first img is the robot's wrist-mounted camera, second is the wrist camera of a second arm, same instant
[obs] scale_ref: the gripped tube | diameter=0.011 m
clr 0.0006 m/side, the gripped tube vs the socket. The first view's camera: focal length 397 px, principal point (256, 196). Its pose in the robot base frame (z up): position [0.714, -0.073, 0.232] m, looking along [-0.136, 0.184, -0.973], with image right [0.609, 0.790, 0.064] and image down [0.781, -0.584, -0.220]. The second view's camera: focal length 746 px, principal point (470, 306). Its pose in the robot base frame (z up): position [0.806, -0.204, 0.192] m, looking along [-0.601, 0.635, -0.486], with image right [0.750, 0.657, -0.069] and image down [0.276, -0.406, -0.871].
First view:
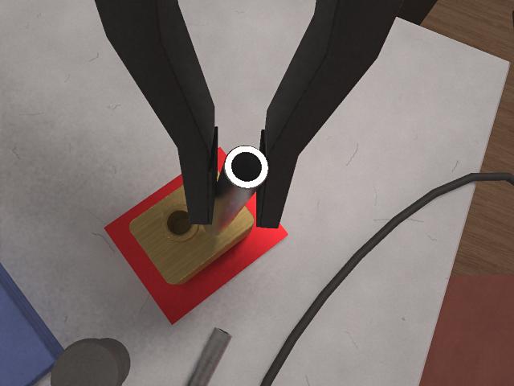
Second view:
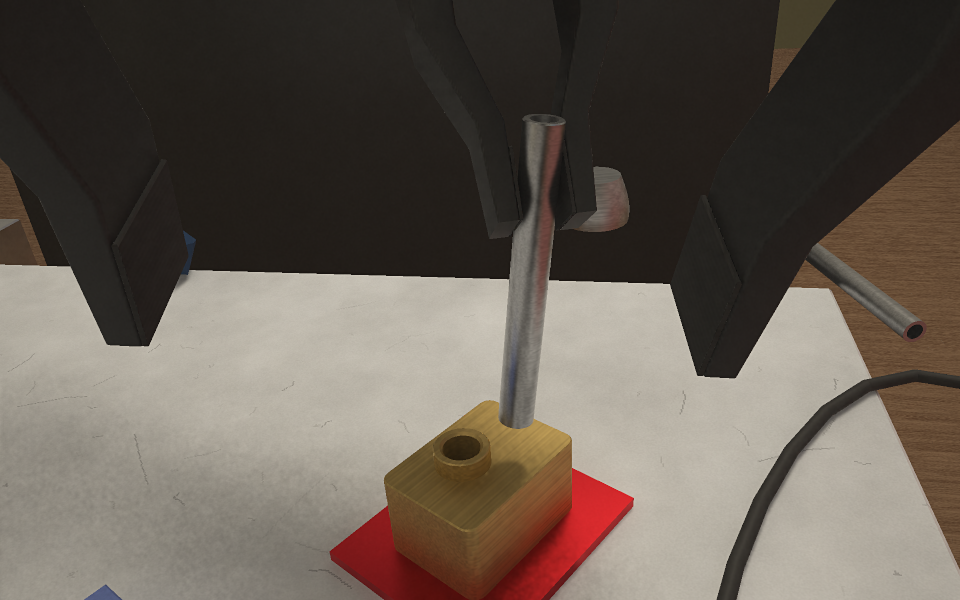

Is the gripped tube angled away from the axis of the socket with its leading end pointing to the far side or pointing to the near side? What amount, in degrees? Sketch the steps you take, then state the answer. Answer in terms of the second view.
If it were straight, the gripped tube would be seen about 52° from end-on
It's seen about 54° from end-on
Its top leans 54 - 52 = 2° to the far side, so its leading end points to the near side
Answer: 2 degrees to the near side

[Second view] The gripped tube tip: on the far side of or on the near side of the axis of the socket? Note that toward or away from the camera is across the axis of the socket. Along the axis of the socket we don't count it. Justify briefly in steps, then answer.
Leading end at (515, 417), socket at (461, 445)
Gap along the axis ≈ 8.7 mm
Pushed straight in, it lands at (516, 439)
Its miss has a component of 1.9 px to the far side
Scale that way ≈ 2.05 px/mm
Offset = 1.9 / 2.05 = 0.9 mm
Answer: Far side

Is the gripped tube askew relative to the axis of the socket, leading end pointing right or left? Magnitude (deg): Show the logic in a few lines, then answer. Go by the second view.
Leading end at (515, 417)
50 mm back along its center line: (529, 272)
If it were straight, that would be at (508, 273)
The difference has a component of 21.3 px right
At about 3.6 px/mm, that's 21.3 / 3.6 = 5.9 mm
Its top leans asin(5.9 / 50) = 7° that way, so its leading end points left
Answer: 7 degrees left
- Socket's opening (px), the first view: (179, 222)
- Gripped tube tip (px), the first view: (215, 223)
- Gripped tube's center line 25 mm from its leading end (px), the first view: (220, 214)
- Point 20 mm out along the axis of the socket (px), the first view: (173, 214)
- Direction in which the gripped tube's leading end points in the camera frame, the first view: [-0.18, 0.21, 0.96]
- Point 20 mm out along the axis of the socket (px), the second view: (456, 393)
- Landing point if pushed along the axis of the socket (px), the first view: (215, 226)

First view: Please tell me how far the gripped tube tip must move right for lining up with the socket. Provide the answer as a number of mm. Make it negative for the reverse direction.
-17.5

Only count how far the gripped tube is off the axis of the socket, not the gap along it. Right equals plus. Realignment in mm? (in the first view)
-17.5 mm
